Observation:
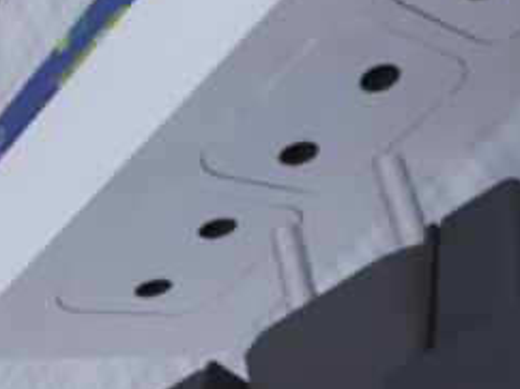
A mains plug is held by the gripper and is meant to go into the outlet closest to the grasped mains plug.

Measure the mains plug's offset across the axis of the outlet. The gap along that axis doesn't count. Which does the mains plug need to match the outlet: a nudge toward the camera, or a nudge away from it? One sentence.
It needs a nudge away from the camera.
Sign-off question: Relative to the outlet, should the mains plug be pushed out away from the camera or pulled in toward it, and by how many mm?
Out away from the camera, 5.1 mm
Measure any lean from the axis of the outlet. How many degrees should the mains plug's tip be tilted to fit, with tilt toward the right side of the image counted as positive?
-3°
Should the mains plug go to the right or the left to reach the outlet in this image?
The right
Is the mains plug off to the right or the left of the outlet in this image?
The left
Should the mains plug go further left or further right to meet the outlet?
right
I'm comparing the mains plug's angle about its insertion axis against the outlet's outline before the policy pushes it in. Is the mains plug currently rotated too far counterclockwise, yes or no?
No.
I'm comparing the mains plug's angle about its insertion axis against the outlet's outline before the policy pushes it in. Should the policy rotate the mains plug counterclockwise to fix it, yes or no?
Yes.
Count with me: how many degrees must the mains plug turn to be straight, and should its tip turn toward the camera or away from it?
2 degrees, away from the camera.
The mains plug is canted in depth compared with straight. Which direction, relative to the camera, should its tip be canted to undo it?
Away from the camera
